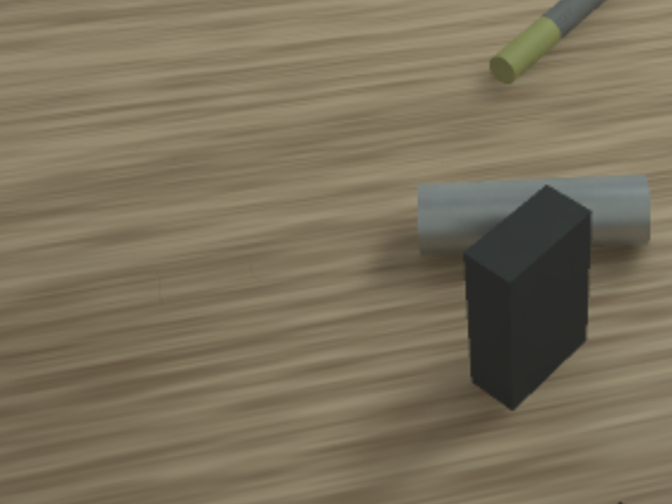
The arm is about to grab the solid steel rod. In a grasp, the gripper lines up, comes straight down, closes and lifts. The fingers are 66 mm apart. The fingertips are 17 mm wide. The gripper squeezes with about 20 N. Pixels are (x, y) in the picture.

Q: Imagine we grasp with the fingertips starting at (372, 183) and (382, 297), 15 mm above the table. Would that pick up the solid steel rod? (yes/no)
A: no
